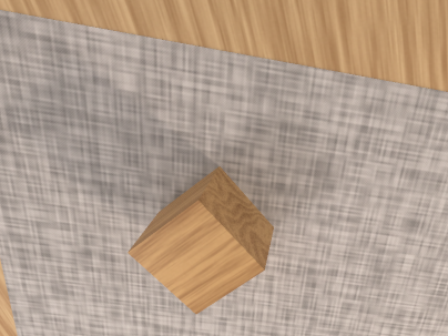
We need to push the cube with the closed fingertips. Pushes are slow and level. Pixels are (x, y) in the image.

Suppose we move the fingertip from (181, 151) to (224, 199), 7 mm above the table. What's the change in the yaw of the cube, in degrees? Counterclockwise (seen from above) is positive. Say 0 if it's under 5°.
-33
